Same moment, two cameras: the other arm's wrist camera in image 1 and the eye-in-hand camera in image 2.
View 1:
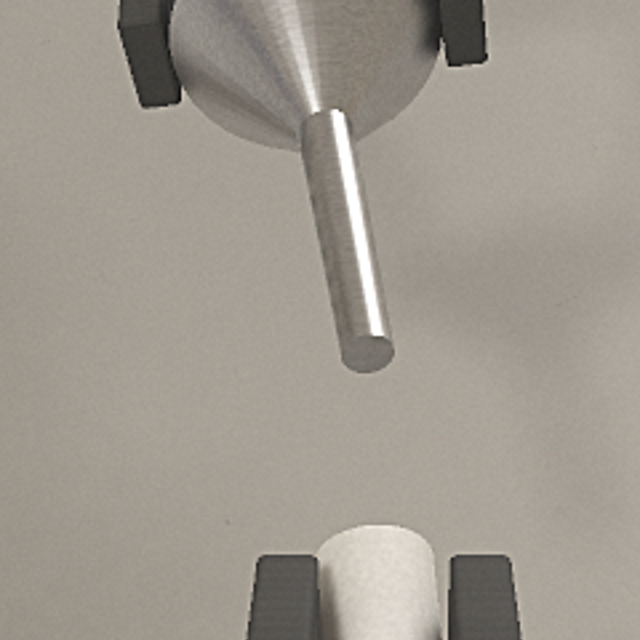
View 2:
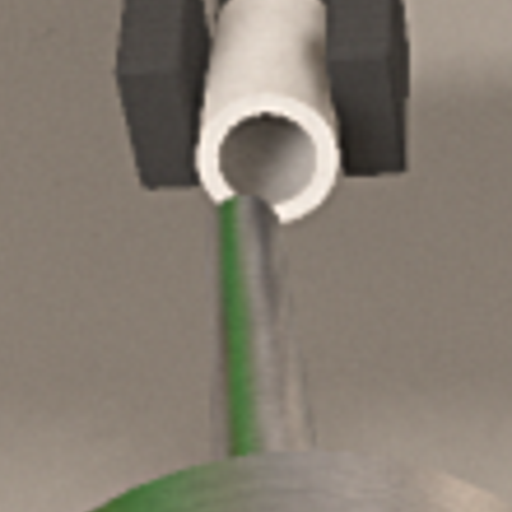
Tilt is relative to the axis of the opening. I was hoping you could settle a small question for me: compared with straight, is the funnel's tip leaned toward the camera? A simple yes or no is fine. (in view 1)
Yes
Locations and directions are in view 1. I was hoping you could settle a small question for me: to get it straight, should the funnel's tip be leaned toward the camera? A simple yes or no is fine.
No
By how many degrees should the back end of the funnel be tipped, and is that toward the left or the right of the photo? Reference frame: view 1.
4°, toward the right.
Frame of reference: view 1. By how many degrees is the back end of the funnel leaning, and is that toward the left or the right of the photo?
4°, toward the left.
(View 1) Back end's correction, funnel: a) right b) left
a
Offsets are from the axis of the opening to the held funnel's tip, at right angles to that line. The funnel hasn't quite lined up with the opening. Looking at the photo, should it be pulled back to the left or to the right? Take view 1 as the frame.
It should be pulled back to the left.
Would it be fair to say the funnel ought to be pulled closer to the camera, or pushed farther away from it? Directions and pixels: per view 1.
pushed
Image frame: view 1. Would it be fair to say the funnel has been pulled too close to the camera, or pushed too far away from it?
pulled
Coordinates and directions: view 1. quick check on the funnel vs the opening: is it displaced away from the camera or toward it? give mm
toward the camera, 4 mm
